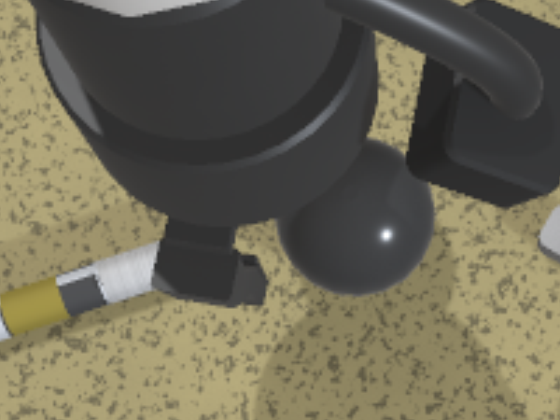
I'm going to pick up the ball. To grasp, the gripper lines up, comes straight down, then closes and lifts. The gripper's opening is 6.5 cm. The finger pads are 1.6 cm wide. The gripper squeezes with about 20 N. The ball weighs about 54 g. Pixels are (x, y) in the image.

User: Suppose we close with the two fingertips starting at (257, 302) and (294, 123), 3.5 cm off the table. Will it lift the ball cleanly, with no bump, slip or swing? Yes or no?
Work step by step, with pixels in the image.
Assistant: Way in: clear.
The fingers overlap it by 1.3 cm from their tips.
They only catch its edge, so the first finger pushes it aside.
Answer: No
